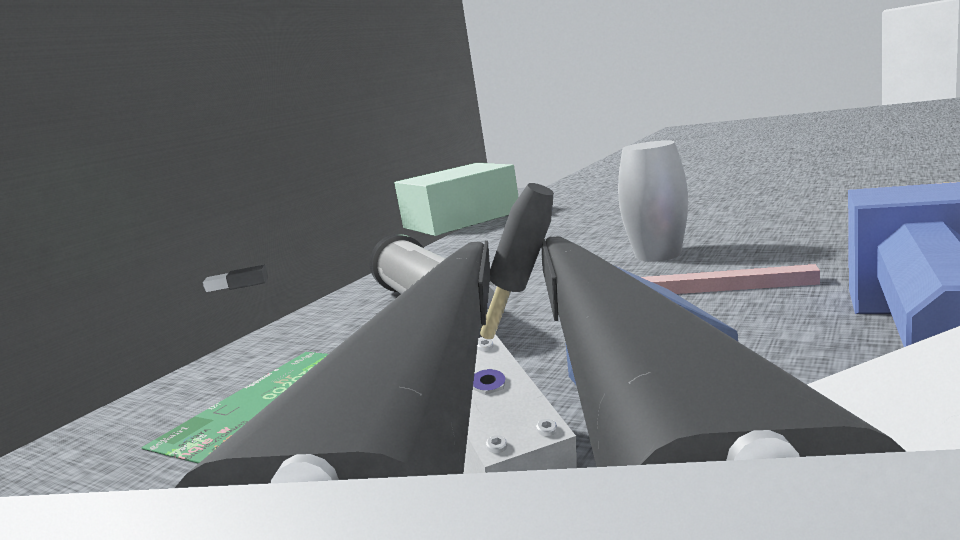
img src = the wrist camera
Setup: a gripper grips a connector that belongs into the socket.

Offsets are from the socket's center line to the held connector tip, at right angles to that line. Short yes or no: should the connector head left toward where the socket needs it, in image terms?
Yes
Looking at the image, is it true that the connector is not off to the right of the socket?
No
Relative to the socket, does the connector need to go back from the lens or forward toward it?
Back from the lens, 2 mm.
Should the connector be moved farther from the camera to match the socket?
Yes
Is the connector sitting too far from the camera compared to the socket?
No
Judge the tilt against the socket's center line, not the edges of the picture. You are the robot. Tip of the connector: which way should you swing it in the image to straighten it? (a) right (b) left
a
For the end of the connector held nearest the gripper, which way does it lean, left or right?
right
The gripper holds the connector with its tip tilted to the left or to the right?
The tip is tilted to the left.
